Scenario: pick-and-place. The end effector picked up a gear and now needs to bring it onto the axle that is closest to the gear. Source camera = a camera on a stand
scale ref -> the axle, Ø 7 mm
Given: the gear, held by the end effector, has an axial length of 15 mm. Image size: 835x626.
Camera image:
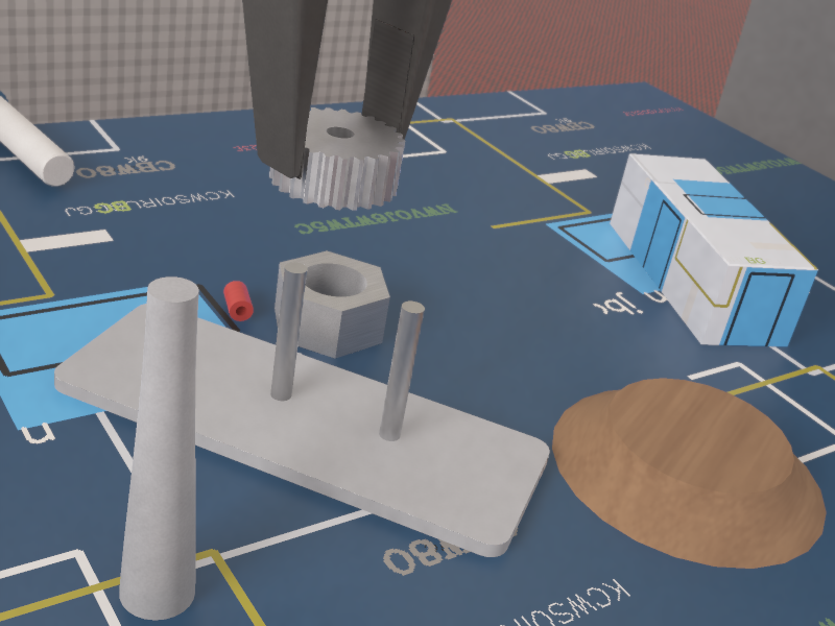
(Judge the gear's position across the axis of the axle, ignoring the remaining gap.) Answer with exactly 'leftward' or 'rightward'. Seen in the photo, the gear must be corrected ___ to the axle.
leftward
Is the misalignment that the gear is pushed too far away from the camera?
No
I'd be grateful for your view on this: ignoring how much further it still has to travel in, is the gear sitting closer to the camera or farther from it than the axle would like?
closer
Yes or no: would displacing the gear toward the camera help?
No
